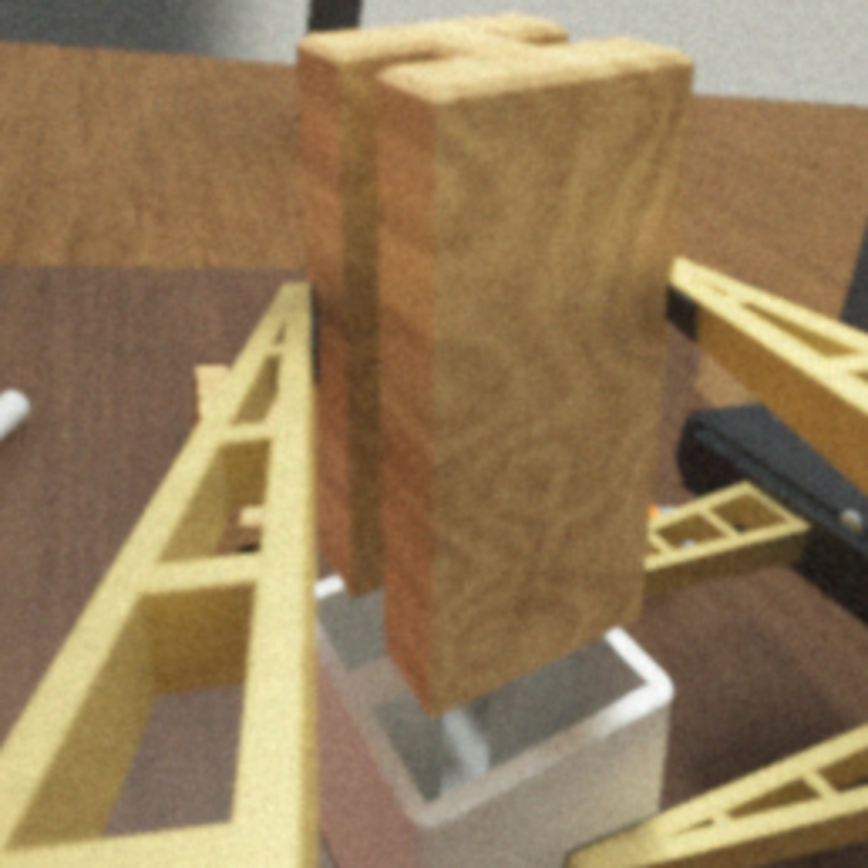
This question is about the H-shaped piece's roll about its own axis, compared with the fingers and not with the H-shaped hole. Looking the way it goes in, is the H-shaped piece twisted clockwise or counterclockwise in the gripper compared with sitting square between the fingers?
It's twisted counterclockwise in the gripper.
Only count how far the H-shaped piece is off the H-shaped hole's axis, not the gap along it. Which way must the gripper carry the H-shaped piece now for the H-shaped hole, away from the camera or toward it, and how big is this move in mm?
Toward the camera, 1.1 mm.
